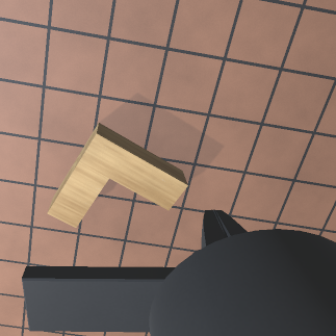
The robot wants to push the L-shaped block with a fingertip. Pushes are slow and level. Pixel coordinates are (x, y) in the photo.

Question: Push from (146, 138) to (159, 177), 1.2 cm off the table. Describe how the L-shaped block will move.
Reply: It slides, and turns clockwise by about 20° (seen from above).
